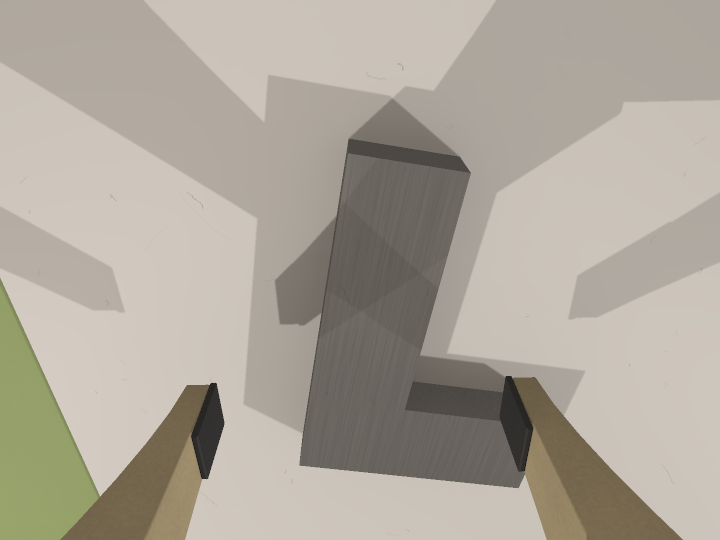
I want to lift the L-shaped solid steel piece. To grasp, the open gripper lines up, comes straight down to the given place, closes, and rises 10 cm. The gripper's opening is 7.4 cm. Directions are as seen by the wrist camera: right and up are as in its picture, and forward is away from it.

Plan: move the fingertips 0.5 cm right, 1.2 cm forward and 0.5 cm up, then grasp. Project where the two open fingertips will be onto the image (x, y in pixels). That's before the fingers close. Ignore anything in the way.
(251, 375) and (507, 369)

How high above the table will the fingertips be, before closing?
0.8 cm

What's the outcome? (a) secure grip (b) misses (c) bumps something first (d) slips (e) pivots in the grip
a
